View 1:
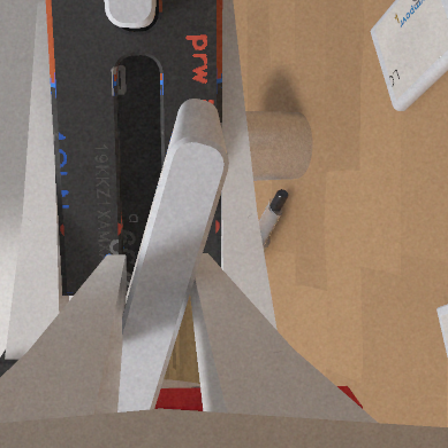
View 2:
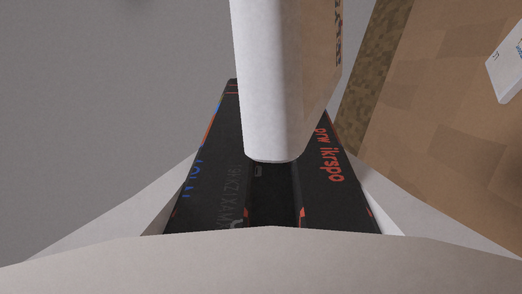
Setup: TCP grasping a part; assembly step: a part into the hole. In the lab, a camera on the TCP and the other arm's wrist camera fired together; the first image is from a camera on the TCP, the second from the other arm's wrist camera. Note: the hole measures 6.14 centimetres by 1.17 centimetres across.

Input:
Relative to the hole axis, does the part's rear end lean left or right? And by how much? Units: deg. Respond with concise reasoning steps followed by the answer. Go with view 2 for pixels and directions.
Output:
Leading end at (306, 105)
10 mm back along its center line: (304, 60)
If it were straight, that would be at (307, 59)
The difference has a component of 2.8 px left
At about 4.8 px/mm, that's 2.8 / 4.8 = 0.6 mm
Its rear end leans asin(0.6 / 10) = 3° that way, so its leading end points right
Final answer: Left, 3°
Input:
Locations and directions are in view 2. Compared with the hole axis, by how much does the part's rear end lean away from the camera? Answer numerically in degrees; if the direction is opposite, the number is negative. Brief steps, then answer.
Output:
If it were straight, the part would be seen about 73° from end-on
It's seen about 73° from end-on
Its rear end leans 73 - 73 = 0°
Final answer: 0
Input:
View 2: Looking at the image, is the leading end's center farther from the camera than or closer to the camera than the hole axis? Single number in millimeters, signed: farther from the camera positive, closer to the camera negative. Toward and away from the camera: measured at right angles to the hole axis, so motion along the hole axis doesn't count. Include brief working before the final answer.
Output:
Leading end at (306, 105), hole at (273, 176)
Gap along the axis ≈ 21.5 mm
Pushed straight in, it lands at (303, 191)
Its miss has a component of 14.0 px closer to the camera
Scale that way ≈ 1.92 px/mm
Offset = 14.0 / 1.92 = 7.3 mm
Final answer: -7.3
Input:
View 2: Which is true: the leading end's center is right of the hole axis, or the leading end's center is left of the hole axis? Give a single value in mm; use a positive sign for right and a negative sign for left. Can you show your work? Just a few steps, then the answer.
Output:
Leading end at (306, 105), hole at (273, 176)
Gap along the axis ≈ 21.5 mm
Pushed straight in, it lands at (303, 191)
Its miss has a component of 30.4 px right
Scale that way ≈ 3.99 px/mm
Offset = 30.4 / 3.99 = 7.6 mm
Final answer: 7.6
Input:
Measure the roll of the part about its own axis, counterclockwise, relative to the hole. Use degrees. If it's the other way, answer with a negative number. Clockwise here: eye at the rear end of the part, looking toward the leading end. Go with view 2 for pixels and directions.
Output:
-16
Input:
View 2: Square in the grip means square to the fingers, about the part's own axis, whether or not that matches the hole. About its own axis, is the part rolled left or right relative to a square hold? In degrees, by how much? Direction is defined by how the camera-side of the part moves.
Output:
Left, 16°
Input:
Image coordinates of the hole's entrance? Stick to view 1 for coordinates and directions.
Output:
(140, 170)
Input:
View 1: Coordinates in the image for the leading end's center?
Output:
(169, 216)
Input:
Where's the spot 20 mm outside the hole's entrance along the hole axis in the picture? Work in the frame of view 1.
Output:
(139, 185)
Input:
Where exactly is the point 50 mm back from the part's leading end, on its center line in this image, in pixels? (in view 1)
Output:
(158, 281)
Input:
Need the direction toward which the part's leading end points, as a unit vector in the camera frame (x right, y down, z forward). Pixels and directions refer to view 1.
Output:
[0.08, -0.28, 0.96]
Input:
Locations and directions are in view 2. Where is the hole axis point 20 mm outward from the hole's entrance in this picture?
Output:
(272, 102)
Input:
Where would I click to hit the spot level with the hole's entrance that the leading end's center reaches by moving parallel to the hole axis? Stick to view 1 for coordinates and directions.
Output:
(167, 197)
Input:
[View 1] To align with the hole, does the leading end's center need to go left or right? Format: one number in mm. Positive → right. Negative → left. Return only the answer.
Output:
-7.5
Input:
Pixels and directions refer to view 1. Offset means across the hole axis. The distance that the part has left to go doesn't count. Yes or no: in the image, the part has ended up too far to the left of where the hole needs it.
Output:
No
